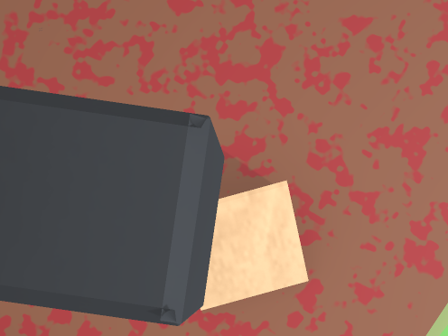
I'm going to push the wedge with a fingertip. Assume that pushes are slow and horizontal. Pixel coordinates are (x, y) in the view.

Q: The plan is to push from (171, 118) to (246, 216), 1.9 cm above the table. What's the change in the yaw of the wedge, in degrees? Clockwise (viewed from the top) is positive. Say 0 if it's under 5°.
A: 23

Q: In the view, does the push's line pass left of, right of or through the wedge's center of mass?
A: Right of it

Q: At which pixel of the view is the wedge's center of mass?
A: (238, 236)

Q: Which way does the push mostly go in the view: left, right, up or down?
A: down
